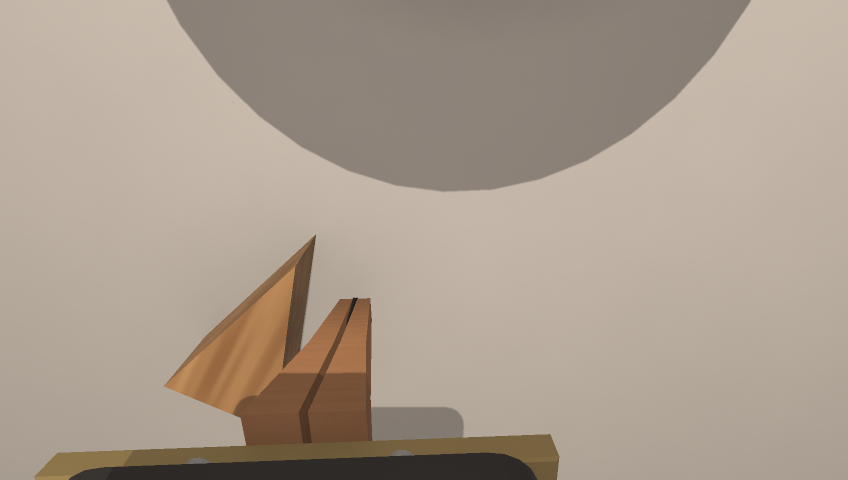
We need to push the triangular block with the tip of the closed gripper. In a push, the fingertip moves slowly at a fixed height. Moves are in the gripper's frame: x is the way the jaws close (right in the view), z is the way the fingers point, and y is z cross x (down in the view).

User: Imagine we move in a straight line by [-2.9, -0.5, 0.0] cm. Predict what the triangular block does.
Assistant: It slides, and turns counterclockwise by about 35° (seen from above).

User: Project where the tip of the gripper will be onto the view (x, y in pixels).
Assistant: [267, 296]

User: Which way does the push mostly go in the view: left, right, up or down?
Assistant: left

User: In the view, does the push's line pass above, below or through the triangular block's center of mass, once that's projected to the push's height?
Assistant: Above it
